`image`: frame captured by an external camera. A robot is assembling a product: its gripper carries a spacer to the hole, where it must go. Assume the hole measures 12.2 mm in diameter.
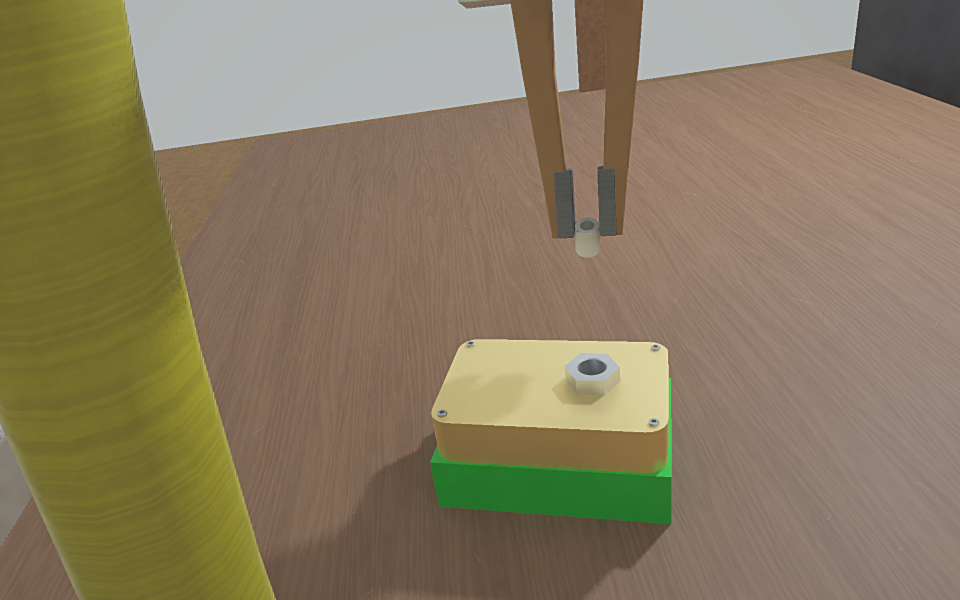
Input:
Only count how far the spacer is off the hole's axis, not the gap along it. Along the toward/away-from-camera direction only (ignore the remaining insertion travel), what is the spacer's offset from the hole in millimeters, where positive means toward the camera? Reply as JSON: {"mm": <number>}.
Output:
{"mm": -41}
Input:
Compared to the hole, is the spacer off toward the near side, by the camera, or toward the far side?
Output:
Toward the far side, 41 mm.
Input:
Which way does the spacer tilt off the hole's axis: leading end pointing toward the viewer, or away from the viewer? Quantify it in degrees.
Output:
away, 18°
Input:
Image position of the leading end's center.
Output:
(587, 248)
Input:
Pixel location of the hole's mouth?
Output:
(591, 366)
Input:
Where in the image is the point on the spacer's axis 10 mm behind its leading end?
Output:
(587, 232)
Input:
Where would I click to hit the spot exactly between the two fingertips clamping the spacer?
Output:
(587, 233)
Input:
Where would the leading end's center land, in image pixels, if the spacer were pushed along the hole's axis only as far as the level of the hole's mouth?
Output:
(591, 317)
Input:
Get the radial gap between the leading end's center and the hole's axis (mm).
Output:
41 mm
